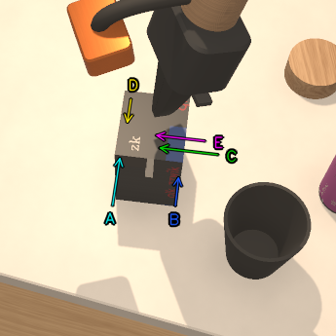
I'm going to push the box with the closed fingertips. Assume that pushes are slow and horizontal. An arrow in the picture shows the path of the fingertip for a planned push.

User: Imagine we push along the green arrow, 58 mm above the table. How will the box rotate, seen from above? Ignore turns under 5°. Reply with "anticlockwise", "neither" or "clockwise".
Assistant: neither
